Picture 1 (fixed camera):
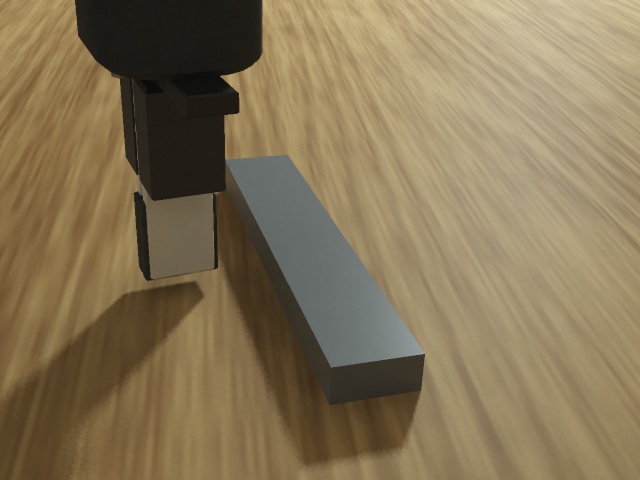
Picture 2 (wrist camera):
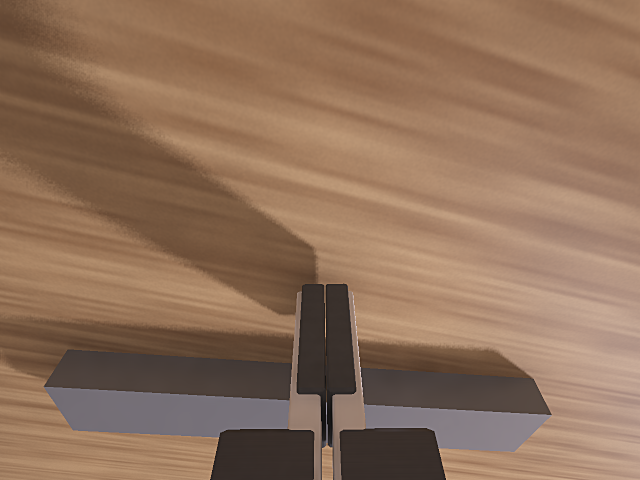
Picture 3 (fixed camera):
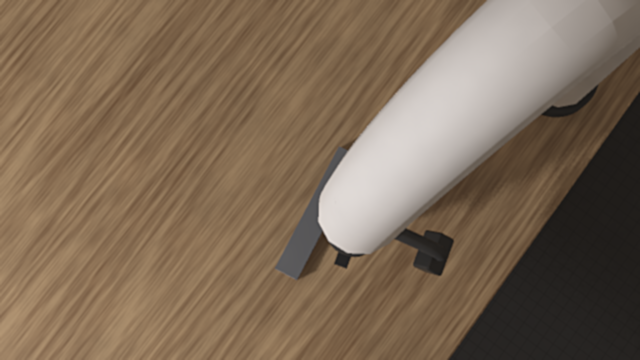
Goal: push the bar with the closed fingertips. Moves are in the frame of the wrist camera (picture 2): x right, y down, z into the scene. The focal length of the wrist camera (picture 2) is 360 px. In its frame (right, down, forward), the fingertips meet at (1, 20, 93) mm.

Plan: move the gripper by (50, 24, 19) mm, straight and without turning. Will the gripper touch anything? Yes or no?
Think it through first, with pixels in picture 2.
Path of the gripper's tip: (325, 316) to (485, 381)
Height above the table: 5 mm to 5 mm
After 40 mm, a finger hits the bar at (423, 408).
Answer: Yes
